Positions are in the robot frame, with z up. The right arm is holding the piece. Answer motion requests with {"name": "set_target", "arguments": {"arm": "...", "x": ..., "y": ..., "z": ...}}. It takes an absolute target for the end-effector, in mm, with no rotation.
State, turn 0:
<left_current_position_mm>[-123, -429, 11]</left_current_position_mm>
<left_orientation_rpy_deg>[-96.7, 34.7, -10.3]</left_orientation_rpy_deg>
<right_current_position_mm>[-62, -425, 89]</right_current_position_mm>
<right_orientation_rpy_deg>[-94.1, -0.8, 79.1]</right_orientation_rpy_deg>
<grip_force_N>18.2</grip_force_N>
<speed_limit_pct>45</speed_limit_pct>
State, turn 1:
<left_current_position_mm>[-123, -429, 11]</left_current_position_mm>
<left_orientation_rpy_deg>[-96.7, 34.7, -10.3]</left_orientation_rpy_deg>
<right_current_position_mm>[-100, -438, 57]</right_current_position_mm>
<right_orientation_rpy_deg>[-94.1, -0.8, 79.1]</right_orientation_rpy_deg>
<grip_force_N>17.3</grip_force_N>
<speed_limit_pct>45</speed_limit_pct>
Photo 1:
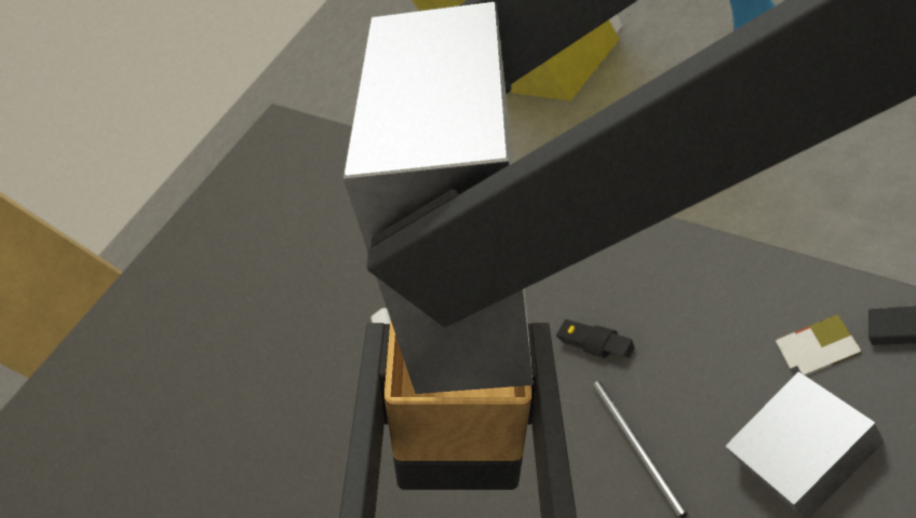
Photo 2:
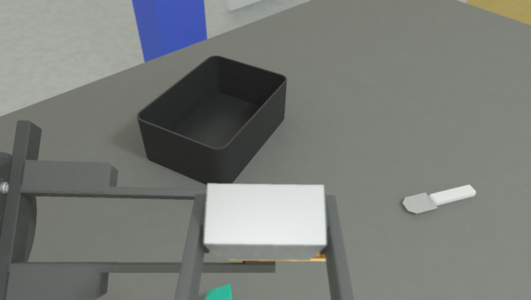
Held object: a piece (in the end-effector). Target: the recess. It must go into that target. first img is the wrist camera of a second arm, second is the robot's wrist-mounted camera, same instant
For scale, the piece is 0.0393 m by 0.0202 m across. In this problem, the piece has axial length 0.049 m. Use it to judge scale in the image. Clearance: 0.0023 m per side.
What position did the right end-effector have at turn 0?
[-62, -425, 89]
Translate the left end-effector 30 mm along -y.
{"name": "set_target", "arguments": {"arm": "left", "x": -123, "y": -459, "z": 11}}
